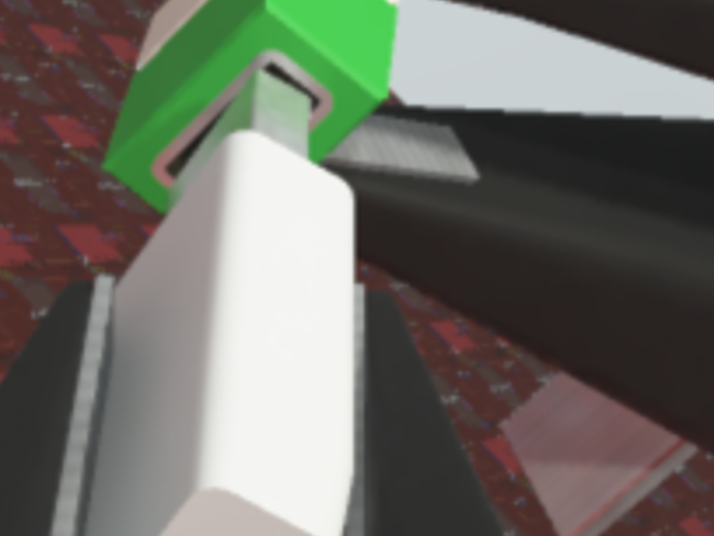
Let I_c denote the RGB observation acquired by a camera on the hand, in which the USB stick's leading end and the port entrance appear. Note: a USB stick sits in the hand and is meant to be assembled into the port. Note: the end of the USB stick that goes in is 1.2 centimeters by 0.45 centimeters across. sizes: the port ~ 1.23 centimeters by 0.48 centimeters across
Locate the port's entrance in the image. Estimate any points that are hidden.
[241, 135]
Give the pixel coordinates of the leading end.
[238, 143]
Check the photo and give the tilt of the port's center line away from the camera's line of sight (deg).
33
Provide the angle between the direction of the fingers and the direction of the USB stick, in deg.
0
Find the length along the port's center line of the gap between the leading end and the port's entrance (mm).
1.2
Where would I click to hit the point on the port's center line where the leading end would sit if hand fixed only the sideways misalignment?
[239, 145]
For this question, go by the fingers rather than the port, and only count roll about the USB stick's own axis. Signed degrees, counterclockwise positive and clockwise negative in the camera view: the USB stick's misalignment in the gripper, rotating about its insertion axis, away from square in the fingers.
-31°
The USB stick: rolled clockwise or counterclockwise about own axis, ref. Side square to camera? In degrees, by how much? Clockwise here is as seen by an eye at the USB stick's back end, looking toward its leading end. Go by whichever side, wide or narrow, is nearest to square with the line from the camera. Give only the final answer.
28° clockwise
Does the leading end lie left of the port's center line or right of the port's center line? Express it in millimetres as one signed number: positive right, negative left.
-0.1
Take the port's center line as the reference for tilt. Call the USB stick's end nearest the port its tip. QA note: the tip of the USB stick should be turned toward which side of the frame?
Right
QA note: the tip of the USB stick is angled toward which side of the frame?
Left
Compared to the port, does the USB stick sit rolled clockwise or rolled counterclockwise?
Counterclockwise
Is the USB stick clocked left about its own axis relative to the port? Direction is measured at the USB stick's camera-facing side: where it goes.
Yes
